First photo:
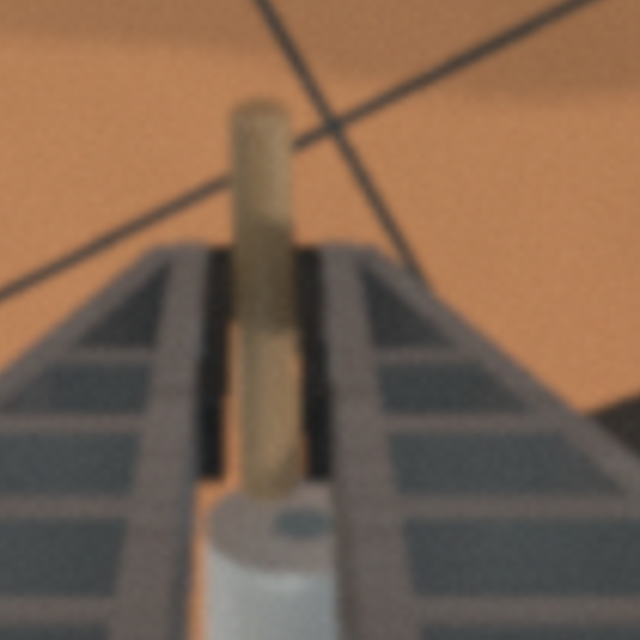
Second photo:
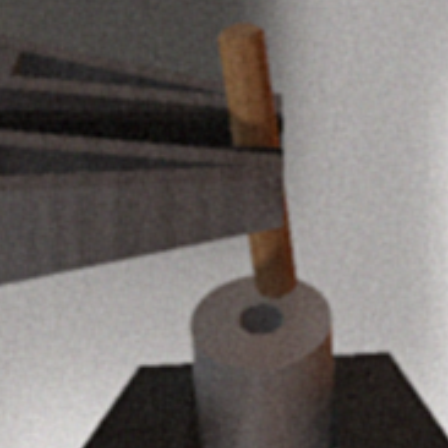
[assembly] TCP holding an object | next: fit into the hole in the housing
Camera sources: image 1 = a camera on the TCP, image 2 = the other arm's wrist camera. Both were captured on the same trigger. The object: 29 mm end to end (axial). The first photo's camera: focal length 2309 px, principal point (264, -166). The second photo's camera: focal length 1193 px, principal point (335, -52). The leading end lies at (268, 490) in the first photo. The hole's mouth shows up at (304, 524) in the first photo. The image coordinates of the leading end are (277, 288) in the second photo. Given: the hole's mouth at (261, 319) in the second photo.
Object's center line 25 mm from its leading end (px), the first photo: (261, 164)
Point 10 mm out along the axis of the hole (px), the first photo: (303, 392)
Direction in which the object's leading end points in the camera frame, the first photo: [0.02, 0.96, 0.28]
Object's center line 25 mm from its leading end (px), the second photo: (246, 70)
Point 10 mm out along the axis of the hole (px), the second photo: (256, 236)
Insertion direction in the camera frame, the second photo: [0.02, 0.92, 0.38]
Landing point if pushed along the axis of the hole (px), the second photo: (277, 301)
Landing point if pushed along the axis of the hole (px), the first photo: (268, 512)
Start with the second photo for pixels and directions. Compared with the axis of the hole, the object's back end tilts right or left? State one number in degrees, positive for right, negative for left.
-4.2
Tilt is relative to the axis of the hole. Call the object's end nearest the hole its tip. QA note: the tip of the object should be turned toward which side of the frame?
Left
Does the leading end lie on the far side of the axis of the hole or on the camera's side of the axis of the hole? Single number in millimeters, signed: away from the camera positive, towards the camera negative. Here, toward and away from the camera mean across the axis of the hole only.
2.4
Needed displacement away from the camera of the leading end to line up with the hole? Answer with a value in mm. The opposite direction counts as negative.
-2.4
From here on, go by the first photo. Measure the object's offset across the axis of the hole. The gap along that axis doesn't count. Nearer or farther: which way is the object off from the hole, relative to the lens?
Farther
